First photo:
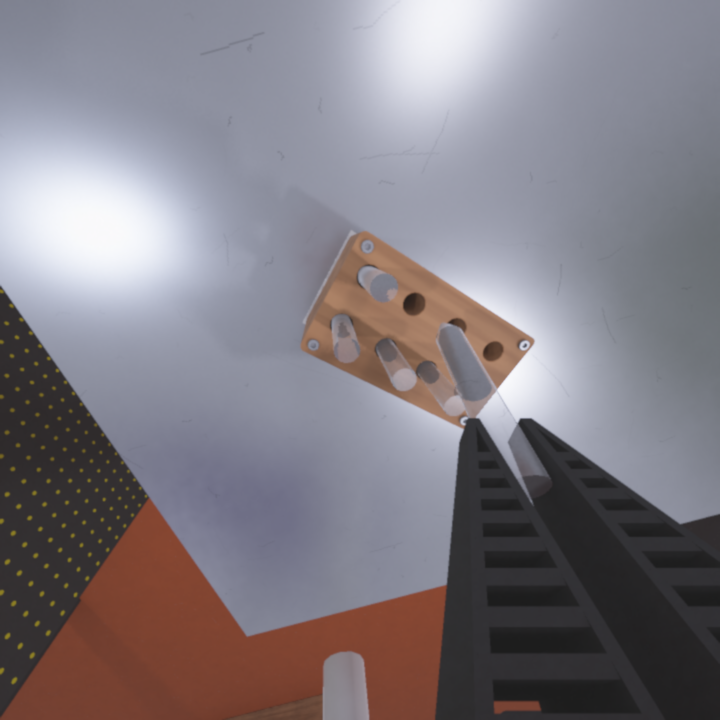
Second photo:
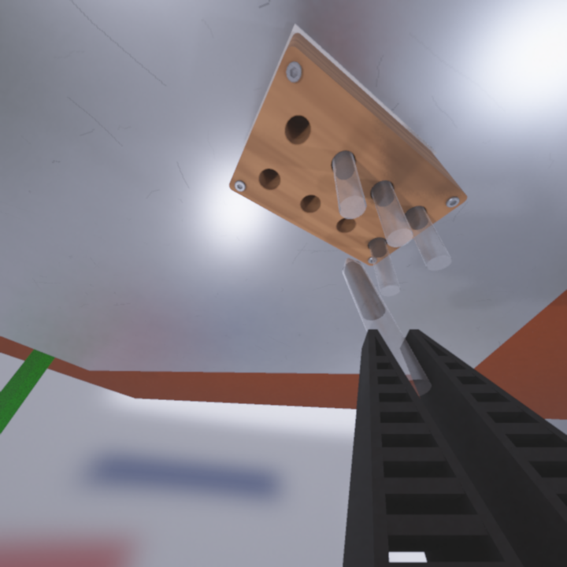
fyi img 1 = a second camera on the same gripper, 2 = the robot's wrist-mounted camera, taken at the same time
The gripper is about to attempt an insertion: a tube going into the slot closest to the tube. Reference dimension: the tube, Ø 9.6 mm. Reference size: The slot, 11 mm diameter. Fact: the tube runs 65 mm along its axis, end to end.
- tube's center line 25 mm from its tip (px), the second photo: [363, 292]

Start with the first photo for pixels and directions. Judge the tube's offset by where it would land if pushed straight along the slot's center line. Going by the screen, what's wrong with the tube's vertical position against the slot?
It's low

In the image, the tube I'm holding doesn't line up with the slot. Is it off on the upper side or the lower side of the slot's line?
lower

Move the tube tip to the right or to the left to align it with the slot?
left
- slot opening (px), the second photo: [346, 225]

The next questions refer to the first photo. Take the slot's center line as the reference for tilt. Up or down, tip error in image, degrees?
Up 15°

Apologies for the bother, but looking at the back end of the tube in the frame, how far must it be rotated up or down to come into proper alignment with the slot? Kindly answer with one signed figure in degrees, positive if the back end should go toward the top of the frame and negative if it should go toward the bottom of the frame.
+15°
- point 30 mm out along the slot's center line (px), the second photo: [352, 263]
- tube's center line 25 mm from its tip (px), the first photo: [463, 365]
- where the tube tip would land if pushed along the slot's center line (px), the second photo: [342, 222]
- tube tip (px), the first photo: [443, 325]
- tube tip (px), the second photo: [348, 260]
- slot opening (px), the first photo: [414, 304]
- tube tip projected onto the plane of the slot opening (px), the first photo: [419, 309]

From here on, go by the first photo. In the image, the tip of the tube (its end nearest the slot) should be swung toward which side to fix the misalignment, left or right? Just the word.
left

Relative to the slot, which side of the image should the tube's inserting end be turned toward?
Left
